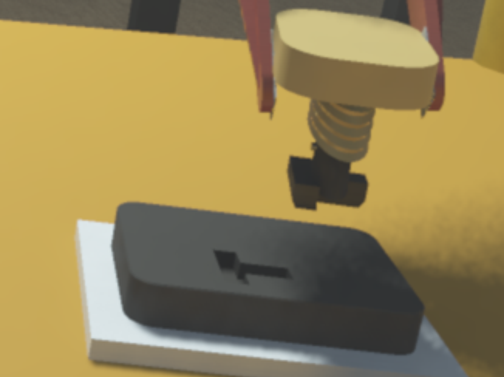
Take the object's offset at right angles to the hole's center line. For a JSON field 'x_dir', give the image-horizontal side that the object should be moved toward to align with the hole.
left
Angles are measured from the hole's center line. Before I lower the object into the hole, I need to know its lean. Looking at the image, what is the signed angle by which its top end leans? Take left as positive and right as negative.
1.8°
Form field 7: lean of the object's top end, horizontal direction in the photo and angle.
Left, 1.8°
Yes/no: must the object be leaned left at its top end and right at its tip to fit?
no
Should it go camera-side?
Yes.
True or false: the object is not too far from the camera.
False
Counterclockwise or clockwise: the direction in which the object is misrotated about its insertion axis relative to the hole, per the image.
clockwise
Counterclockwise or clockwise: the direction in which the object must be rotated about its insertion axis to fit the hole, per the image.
counterclockwise
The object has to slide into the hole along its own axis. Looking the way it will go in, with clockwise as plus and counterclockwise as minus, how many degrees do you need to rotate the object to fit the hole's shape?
-8.6°
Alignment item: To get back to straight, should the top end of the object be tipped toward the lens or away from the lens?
The top end should be tipped 3.3° away from the lens.
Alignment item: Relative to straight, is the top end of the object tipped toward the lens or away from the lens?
The top end is tipped 3.3° toward the lens.
